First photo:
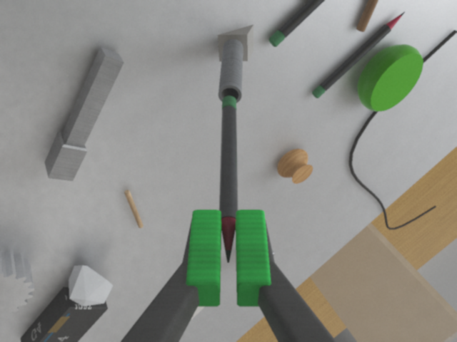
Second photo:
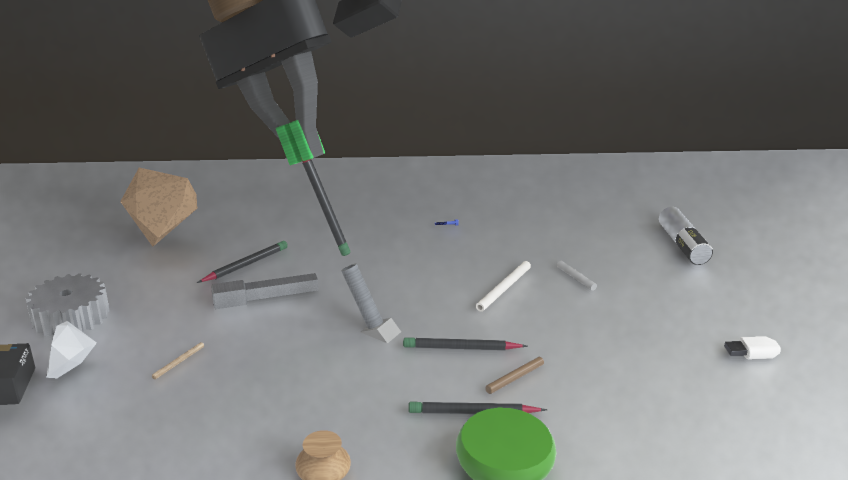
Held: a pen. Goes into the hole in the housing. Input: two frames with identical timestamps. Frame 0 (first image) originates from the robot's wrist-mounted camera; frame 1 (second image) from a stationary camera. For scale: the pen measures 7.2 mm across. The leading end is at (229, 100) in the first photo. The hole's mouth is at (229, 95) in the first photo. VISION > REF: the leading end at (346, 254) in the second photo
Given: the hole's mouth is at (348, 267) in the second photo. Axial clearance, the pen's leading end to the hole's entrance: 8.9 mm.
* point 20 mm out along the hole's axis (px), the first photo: (228, 120)
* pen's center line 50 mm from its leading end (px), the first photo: (228, 174)
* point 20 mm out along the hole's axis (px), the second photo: (337, 242)
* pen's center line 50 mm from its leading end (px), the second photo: (319, 191)
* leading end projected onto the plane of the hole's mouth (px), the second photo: (351, 265)
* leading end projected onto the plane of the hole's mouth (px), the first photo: (229, 90)
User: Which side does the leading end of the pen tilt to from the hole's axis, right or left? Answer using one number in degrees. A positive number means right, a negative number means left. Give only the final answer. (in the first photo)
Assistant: -2
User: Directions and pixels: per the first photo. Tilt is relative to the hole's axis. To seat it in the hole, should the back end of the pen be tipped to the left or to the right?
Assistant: left
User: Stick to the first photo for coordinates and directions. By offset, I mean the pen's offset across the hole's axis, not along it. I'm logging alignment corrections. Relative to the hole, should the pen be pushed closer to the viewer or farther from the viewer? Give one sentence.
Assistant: It should be pushed farther from the viewer.
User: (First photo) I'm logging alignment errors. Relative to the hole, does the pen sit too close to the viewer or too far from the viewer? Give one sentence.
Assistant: It sits too close to the viewer.
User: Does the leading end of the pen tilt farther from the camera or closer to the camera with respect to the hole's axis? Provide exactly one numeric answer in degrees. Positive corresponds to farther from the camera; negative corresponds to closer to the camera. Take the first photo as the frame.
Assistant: 1
